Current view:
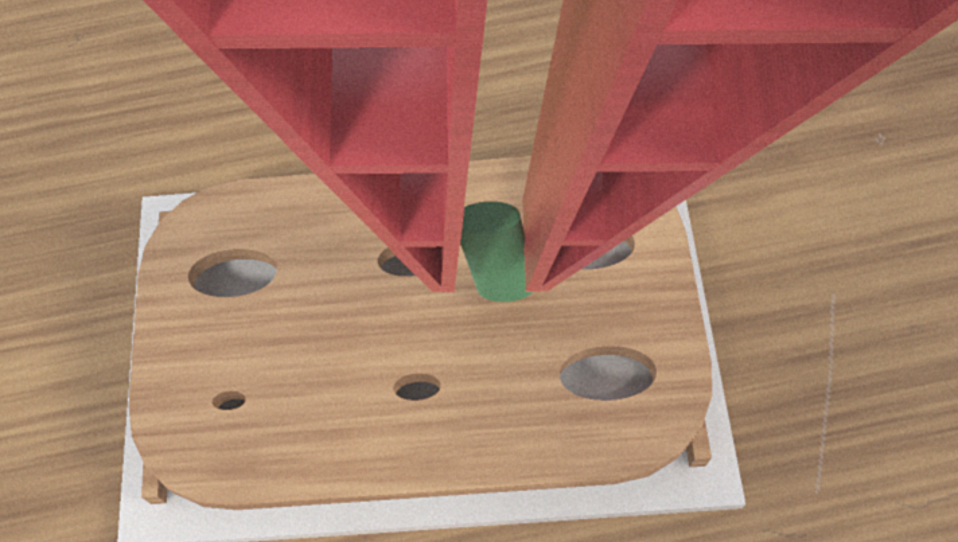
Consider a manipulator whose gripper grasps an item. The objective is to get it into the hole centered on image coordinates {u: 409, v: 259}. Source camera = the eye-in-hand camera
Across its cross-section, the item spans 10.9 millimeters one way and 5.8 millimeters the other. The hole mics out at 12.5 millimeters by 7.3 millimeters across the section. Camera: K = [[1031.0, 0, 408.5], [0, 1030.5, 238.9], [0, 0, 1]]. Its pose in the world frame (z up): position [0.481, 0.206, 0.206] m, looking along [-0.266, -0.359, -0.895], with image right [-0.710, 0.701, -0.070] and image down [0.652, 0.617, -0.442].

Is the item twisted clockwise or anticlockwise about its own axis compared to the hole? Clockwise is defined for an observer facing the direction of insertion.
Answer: clockwise
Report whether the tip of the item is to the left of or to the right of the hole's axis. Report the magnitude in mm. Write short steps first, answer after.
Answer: Leading end at (506, 288), hole at (409, 259)
Gap along the axis ≈ 1.6 mm
Pushed straight in, it lands at (506, 291)
Its miss has a component of 94.5 px to the right
Scale that way ≈ 5.27 px/mm
Offset = 94.5 / 5.27 = 17.9 mm
=> 17.9 mm right
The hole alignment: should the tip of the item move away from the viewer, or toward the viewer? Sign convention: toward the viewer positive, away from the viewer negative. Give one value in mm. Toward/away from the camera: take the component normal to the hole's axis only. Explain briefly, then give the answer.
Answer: Leading end at (506, 288), hole at (409, 259)
Gap along the axis ≈ 1.6 mm
Pushed straight in, it lands at (506, 291)
Its miss has a component of 39.2 px toward the viewer
Scale that way ≈ 4.8 px/mm
Offset = 39.2 / 4.8 = 8.2 mm
=> -8.2
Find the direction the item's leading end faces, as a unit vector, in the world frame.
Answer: [-0.12, 0.04, -0.99]
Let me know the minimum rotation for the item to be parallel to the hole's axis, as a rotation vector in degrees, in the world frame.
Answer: [-2, -7, 0]
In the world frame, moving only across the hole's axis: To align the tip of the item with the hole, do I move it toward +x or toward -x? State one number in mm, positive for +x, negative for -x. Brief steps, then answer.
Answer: Move to the right ≈ -17.9 mm, along [-0.74, 0.67, 0.00]
Move away from the viewer ≈ 8.2 mm, along [-0.67, -0.74, 0.00]
x: -17.9 × -0.74 + 8.2 × -0.67 = 7.8 mm
=> 7.8
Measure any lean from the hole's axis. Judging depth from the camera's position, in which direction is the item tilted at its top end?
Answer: Toward the camera's position
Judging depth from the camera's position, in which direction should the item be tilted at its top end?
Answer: Away from the camera's position
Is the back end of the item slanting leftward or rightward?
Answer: It slants leftward.
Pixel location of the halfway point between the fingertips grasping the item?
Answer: (488, 245)
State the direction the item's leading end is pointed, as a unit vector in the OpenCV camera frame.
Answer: [0.18, 0.38, 0.90]
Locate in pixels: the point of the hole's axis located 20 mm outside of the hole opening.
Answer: (401, 210)
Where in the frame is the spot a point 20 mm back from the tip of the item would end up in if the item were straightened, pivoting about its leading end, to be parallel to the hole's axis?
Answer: (508, 241)
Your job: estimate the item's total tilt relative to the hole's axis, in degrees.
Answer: 7
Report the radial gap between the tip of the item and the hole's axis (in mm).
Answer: 19.7
